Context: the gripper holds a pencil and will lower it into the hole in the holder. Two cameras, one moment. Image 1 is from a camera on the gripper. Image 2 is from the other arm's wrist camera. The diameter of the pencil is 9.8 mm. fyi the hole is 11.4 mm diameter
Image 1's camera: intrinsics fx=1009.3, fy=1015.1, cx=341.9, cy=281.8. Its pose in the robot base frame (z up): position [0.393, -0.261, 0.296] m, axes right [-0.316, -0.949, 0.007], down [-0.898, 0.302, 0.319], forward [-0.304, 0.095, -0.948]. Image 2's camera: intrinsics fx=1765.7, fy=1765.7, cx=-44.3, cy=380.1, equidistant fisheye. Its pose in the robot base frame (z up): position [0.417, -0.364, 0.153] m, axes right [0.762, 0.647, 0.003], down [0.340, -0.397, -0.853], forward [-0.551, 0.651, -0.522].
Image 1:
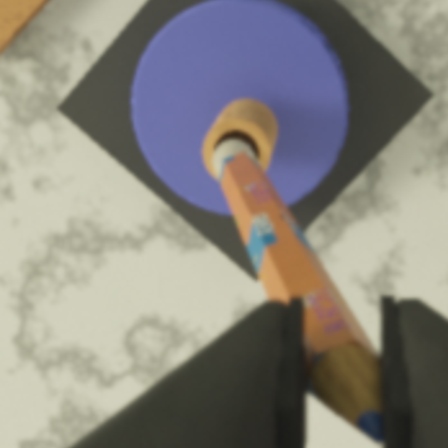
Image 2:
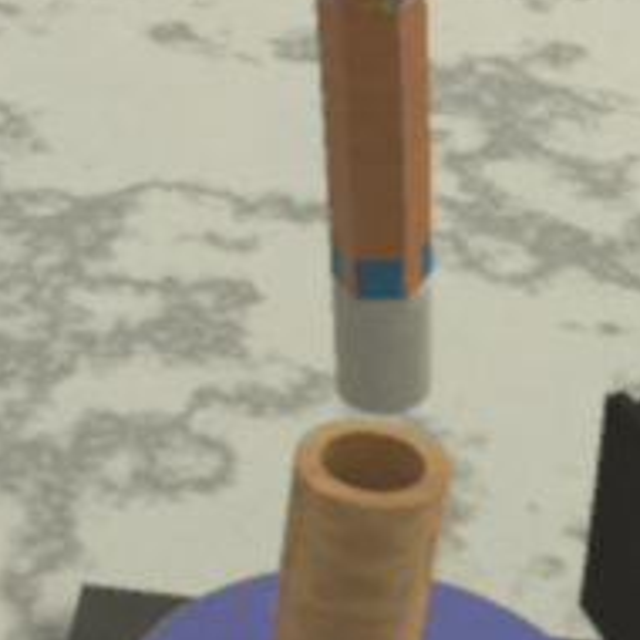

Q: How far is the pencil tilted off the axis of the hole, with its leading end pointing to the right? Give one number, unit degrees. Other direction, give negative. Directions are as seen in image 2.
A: 7
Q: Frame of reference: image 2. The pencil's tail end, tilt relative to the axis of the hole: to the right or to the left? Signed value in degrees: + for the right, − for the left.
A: -7
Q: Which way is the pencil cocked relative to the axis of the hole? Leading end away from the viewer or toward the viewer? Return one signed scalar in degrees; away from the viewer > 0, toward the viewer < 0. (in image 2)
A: 9
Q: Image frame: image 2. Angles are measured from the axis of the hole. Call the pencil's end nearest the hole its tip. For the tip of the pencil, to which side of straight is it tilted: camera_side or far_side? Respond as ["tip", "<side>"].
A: ["tip", "far_side"]
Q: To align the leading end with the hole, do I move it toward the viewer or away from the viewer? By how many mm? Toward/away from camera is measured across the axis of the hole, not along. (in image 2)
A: 0.0 mm
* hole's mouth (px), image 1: (236, 153)
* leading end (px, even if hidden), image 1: (233, 160)
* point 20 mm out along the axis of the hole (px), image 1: (228, 170)
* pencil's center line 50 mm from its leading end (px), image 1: (260, 211)
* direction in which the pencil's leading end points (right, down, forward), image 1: [-0.20, -0.31, 0.93]
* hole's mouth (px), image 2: (373, 461)
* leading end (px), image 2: (383, 391)
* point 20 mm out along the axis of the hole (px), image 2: (398, 291)
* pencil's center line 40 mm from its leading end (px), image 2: (372, 37)
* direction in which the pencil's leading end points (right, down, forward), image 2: [0.16, 0.78, 0.60]
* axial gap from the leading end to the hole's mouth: 8.5 mm
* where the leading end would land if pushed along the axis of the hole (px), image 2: (373, 461)
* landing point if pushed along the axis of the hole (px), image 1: (236, 152)
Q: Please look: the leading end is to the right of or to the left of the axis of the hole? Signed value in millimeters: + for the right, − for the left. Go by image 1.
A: 0.0
